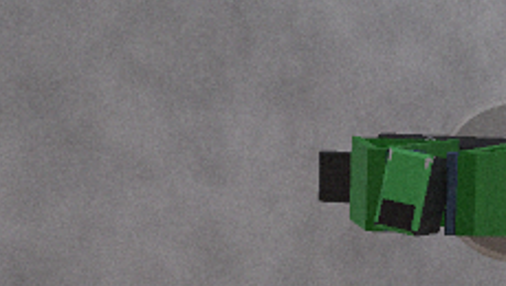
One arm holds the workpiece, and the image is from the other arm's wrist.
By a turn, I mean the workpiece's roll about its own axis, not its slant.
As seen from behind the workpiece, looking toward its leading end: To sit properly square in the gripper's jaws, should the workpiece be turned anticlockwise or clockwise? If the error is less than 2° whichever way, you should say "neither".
Clockwise
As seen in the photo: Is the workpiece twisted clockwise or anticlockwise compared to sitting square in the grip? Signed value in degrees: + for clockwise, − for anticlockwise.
9.6
